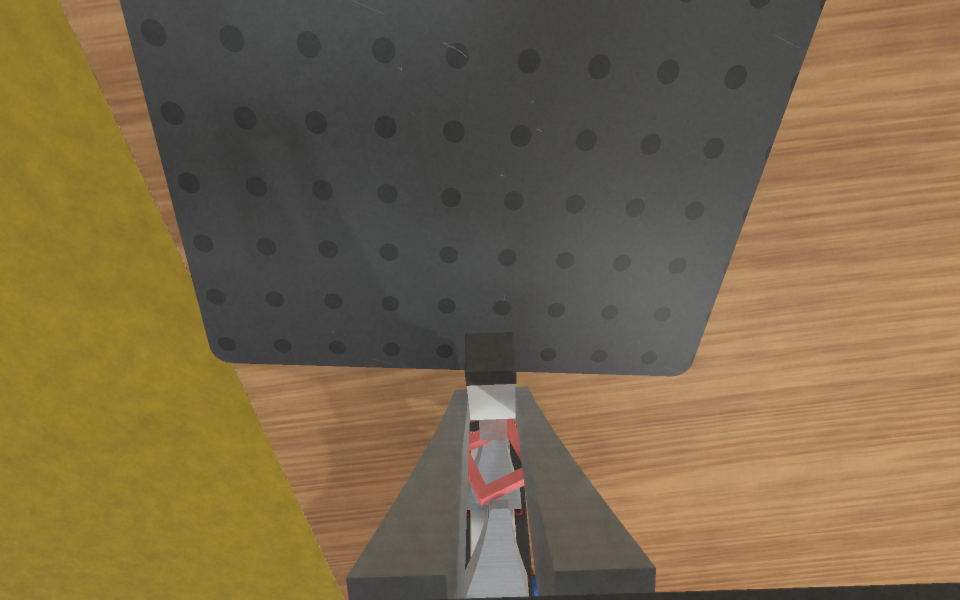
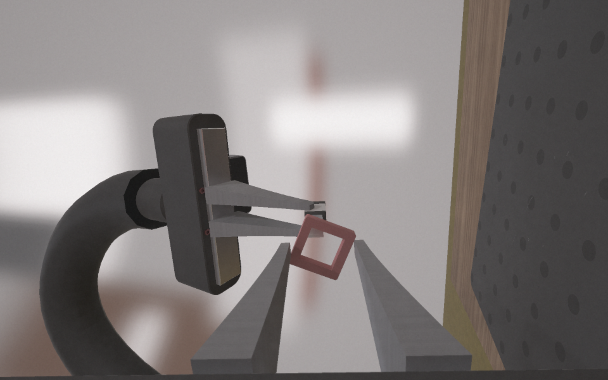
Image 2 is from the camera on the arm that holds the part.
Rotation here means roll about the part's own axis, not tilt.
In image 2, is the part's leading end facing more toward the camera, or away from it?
Away

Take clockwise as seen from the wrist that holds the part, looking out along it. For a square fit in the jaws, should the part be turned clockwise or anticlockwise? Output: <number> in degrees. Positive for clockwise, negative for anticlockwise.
-24.0

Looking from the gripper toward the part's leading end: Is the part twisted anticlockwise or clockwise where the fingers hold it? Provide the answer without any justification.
Clockwise

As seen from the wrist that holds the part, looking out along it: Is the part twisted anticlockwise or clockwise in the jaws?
Clockwise
